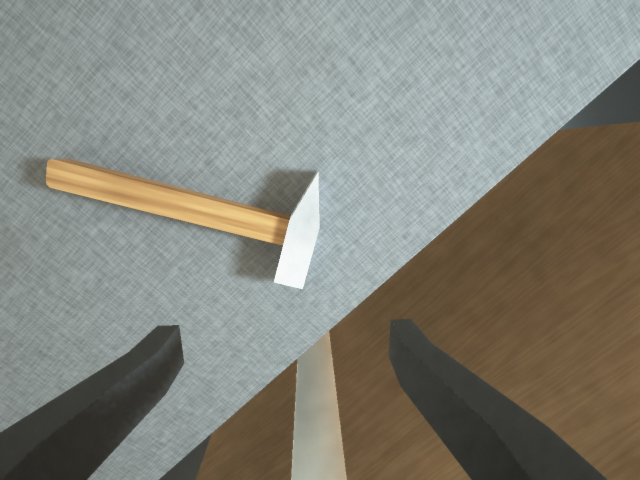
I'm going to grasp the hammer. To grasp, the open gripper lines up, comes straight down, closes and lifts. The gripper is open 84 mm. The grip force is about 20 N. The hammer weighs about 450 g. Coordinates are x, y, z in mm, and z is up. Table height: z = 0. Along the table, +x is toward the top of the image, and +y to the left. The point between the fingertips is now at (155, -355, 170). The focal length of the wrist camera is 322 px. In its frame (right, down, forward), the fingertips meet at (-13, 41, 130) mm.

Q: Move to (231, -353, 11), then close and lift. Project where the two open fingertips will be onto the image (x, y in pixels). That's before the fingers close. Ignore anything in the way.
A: (242, 152) and (344, 151)

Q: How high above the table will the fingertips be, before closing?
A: 11 mm

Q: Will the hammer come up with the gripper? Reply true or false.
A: false

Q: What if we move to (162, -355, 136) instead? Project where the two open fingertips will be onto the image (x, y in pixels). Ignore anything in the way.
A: (206, 295) and (374, 291)

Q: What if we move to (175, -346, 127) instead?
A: (191, 265) and (354, 261)
